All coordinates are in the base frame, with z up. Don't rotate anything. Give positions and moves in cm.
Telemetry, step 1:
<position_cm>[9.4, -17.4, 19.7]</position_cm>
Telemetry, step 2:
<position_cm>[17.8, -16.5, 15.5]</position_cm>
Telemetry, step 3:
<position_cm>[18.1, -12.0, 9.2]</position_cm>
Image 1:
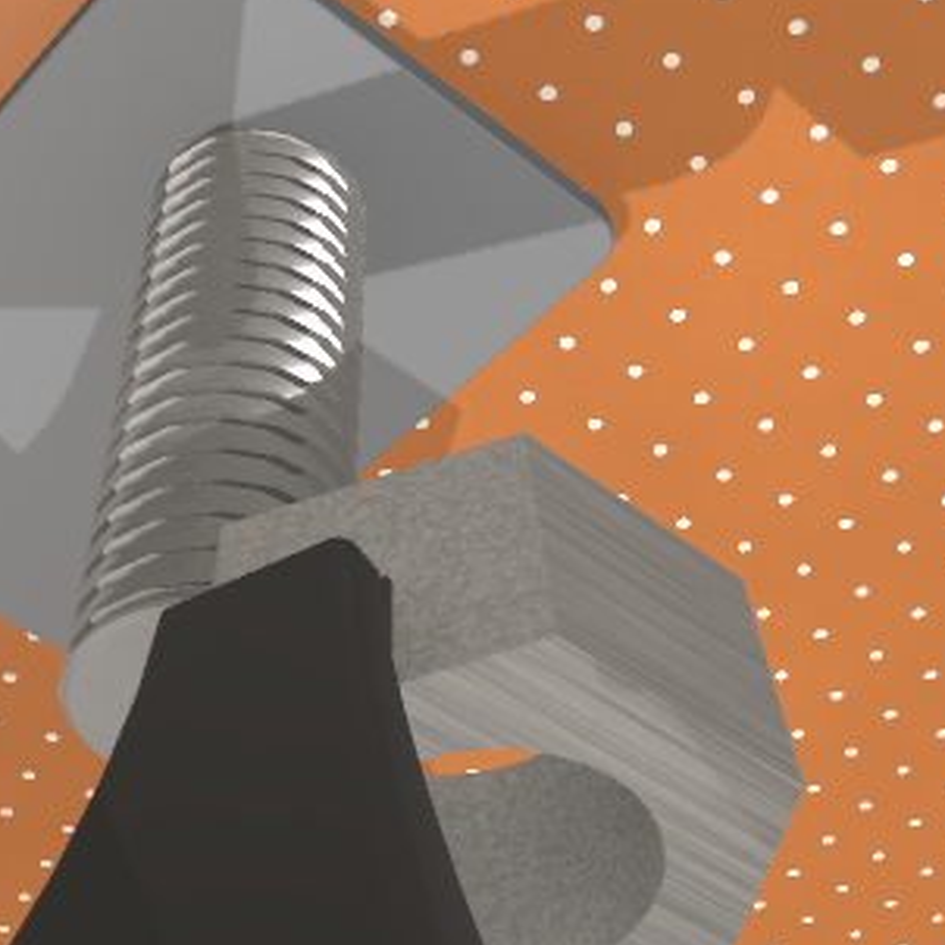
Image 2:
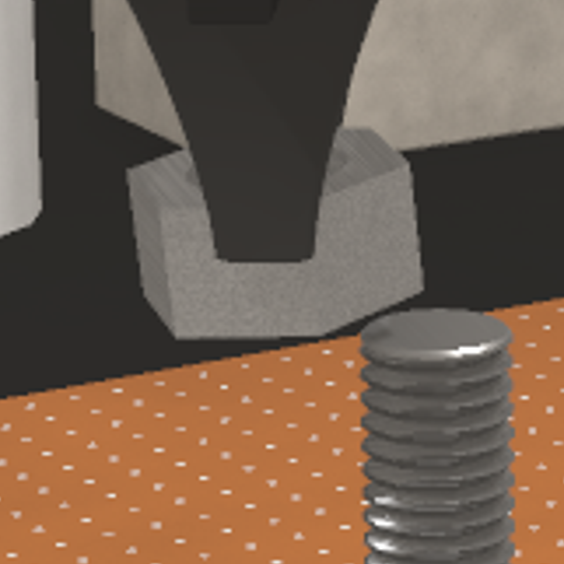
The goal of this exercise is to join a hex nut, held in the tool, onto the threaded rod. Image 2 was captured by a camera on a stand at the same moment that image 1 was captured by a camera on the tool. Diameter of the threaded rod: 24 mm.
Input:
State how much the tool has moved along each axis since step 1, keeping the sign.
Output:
[8.7, 5.4, -10.5]
